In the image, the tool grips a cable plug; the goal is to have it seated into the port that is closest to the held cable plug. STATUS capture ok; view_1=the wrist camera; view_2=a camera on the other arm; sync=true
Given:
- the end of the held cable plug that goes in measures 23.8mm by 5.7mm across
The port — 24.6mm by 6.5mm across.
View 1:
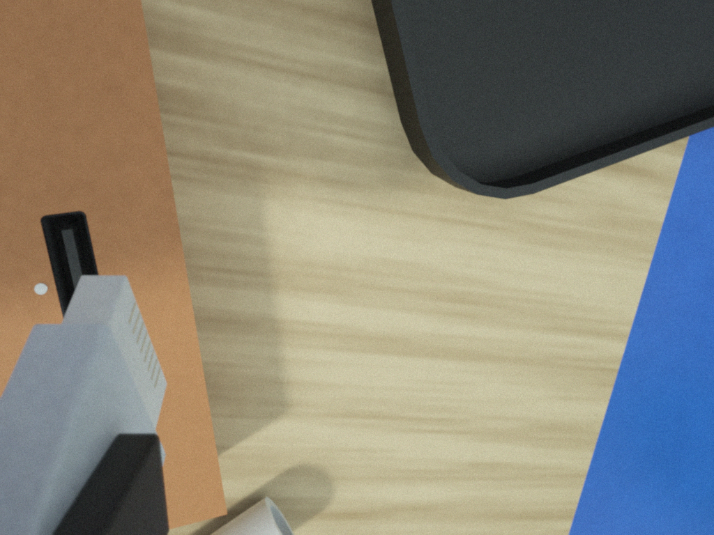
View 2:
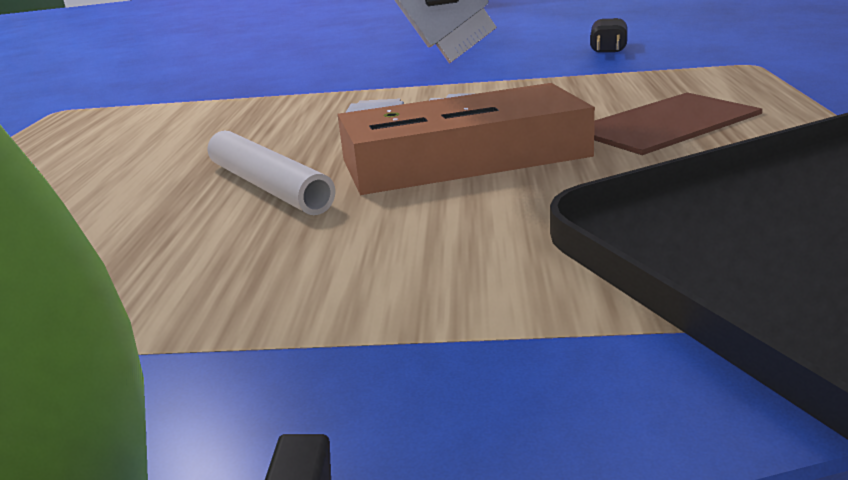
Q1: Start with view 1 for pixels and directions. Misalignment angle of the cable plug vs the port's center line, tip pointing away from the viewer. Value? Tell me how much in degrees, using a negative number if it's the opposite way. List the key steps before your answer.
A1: Tip at [128, 333]
20 mm back along its center line: [85, 469]
If it were straight, that would be at [124, 399]
The difference has a component of 89.3 px away from the viewer
At about 8.13 px/mm, that's 89.3 / 8.13 = 11.0 mm
Its tail end leans asin(11.0 / 20) = 33° that way, so its tip points toward the viewer
So: -33
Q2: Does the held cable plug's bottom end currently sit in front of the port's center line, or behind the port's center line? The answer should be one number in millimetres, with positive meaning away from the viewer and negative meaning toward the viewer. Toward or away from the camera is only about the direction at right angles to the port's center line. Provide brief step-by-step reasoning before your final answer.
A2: View 1: tip at [128, 333], port at [77, 282]
View 2: tip at [473, 45], port at [469, 112]
Let g be the gap along the axis, d the offset away from view 1's camera, and s the offset to the right in view 1
s ≈ 8.7 mm
In view 1 it looks 4.9 mm out along the axis: 0.3 g + 0.95 d - 0.11 s = 4.9
In view 2 it looks 27.3 mm out along the axis: 0.96 g + 0.02 d - 0.28 s = 27.3
Solving: g = 31.1 mm, d = -3.6 mm
So: -3.6
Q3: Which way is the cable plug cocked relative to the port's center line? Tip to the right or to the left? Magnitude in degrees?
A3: right, 7°
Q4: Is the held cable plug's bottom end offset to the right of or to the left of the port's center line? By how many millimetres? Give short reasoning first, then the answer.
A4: Tip at [128, 333], port at [77, 282]
Gap along the axis ≈ 31.1 mm
Pushed straight in, it lands at [132, 272]
Its miss has a component of 51.7 px to the right
Scale that way ≈ 5.95 px/mm
Offset = 51.7 / 5.95 = 8.7 mm
So: right, 8.7 mm
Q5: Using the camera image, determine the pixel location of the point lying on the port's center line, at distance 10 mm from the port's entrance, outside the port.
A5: [71, 299]
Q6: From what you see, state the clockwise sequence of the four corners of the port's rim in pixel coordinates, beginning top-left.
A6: [42, 218], [82, 212], [110, 342], [72, 349]
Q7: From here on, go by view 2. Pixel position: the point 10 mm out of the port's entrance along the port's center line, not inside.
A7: [468, 90]
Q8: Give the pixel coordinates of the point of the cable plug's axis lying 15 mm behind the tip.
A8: [451, 15]
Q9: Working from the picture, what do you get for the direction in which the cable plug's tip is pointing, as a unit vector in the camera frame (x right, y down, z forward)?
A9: [0.60, 0.78, 0.18]
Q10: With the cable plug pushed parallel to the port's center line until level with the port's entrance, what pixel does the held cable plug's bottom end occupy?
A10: [476, 118]
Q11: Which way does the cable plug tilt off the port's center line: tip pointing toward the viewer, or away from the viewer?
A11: toward
